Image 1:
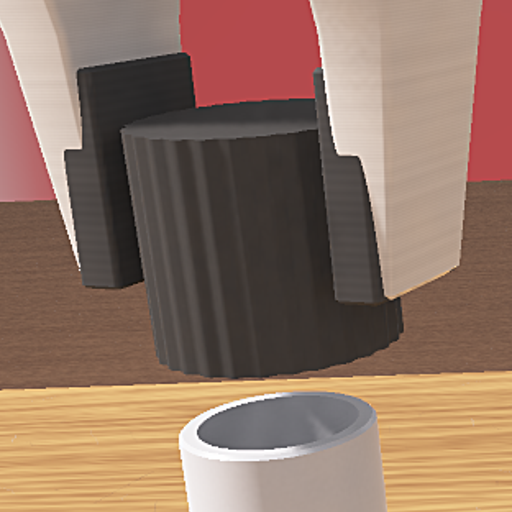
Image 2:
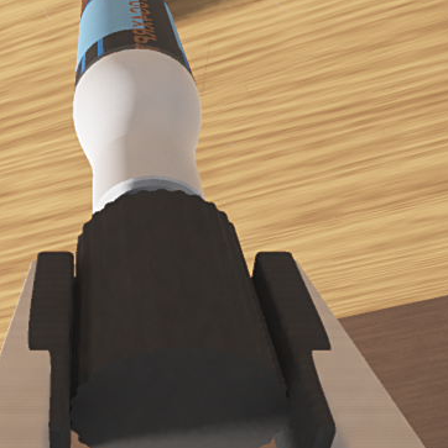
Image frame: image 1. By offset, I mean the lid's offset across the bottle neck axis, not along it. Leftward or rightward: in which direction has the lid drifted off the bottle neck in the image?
Rightward
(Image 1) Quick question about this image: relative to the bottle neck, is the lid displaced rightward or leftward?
It's displaced rightward.
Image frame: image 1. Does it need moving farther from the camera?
No.
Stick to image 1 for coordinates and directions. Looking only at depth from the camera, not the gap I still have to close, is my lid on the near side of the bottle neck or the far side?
It's on the far side.
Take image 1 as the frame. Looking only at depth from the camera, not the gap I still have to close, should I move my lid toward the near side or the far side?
Toward the near side.
